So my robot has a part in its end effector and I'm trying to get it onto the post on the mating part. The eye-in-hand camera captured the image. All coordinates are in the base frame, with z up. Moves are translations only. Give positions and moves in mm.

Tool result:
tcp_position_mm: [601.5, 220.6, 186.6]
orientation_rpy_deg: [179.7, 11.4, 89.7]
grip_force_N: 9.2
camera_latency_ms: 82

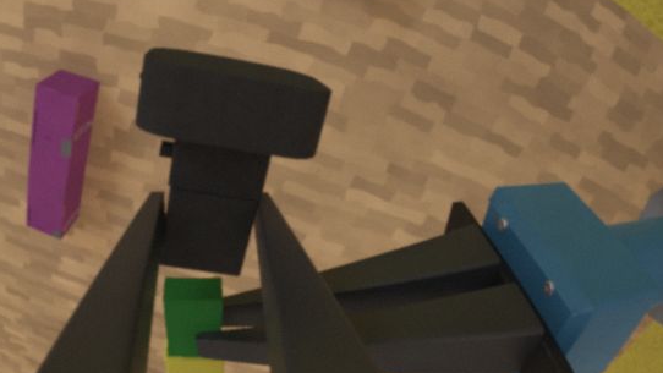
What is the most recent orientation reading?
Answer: [179.7, 11.4, 89.7]
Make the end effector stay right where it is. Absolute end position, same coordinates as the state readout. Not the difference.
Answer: [601.5, 220.6, 186.6]
